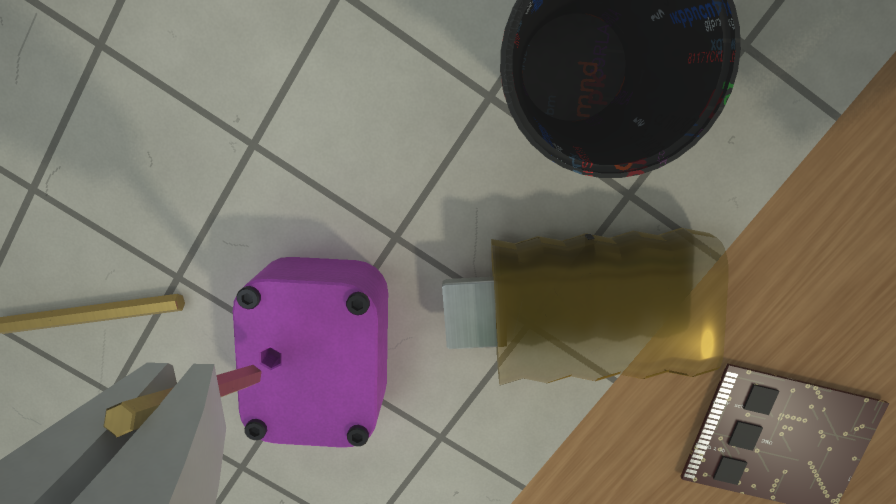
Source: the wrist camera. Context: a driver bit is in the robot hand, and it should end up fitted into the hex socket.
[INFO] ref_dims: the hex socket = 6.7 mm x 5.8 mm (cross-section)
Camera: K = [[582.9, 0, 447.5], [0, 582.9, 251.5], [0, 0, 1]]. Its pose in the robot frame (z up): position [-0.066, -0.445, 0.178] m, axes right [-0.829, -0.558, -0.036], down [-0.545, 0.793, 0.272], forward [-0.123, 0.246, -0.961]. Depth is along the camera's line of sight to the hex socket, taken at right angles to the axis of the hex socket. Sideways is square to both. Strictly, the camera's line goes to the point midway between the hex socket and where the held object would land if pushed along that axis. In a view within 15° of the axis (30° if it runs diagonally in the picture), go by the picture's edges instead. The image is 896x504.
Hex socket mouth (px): x=270, y=358
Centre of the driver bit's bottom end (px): x=252, y=375
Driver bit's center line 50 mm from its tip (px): x=159, y=406
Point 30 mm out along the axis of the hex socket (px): x=230, y=413
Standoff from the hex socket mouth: 10.4 mm
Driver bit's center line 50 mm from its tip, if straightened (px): x=160, y=496
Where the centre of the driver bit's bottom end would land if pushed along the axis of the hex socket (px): x=264, y=358
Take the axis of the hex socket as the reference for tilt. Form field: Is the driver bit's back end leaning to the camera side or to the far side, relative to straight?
The back end leans 17° to the camera side.
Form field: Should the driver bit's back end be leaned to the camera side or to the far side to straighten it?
The back end should be leaned 17° to the far side.
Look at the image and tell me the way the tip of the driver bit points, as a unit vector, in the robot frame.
[-0.19, 0.30, -0.93]
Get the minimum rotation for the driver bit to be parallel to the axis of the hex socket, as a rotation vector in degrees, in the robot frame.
[-18, -11, 0]
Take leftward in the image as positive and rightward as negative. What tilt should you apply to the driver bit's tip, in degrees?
12°
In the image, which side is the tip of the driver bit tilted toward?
Right
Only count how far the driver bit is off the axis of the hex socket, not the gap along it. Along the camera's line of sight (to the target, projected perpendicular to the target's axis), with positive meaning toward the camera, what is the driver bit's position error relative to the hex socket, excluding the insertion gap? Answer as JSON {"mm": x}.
{"mm": -1.0}
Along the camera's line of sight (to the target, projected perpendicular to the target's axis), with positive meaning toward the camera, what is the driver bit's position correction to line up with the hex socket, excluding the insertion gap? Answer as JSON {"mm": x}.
{"mm": 1.0}
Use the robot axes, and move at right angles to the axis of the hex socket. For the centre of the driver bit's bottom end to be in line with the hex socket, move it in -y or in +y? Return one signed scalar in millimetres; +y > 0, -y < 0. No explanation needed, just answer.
-0.9
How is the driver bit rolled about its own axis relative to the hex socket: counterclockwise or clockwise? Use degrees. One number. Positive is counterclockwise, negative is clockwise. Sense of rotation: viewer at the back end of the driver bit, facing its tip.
-3
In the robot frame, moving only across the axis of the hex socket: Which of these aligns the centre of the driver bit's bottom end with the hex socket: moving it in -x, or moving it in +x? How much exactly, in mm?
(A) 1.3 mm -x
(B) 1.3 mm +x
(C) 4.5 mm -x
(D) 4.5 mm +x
A
